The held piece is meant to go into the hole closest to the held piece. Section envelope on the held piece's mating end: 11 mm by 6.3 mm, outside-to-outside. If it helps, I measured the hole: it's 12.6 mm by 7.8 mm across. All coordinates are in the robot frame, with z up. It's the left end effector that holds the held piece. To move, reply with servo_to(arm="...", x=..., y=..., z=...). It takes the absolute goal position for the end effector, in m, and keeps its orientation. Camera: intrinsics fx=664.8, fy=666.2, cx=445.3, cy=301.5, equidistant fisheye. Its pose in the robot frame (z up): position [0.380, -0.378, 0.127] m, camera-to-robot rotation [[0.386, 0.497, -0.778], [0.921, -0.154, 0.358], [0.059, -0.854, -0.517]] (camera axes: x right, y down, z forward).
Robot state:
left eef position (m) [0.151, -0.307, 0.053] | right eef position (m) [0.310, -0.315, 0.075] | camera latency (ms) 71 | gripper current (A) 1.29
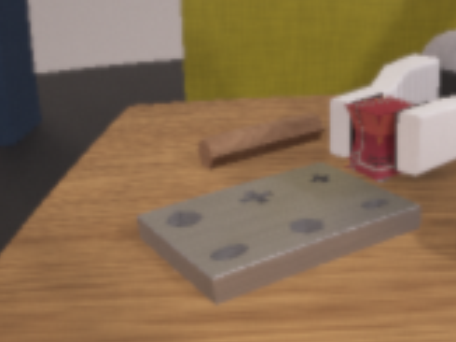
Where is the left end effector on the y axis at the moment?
-0.307

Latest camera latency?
71 ms

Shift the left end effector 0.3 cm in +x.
servo_to(arm="left", x=0.154, y=-0.307, z=0.053)
